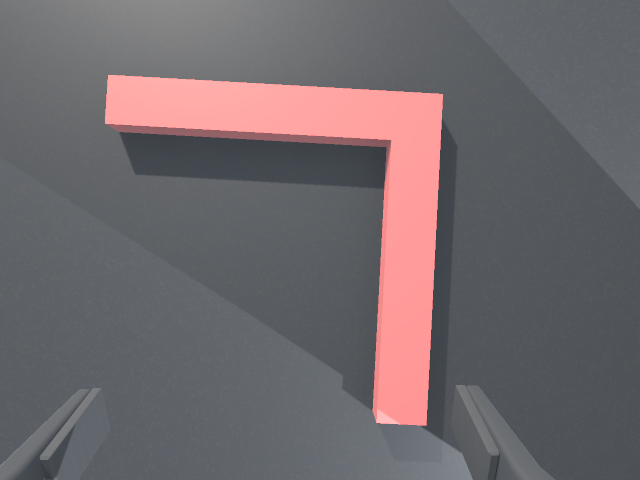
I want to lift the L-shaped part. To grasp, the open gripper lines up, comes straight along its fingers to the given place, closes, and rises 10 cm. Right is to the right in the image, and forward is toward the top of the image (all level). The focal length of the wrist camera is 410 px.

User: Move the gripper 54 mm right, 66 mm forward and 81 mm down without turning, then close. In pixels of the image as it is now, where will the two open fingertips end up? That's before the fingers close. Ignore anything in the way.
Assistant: (318, 194) and (511, 193)

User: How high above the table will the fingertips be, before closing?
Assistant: 13 mm

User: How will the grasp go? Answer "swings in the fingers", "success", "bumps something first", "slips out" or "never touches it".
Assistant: success

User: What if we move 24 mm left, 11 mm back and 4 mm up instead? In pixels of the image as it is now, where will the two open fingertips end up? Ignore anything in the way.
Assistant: (2, 457) and (362, 454)

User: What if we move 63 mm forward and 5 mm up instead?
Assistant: (100, 160) and (456, 158)

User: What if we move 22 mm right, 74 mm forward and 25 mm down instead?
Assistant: (217, 146) and (492, 145)
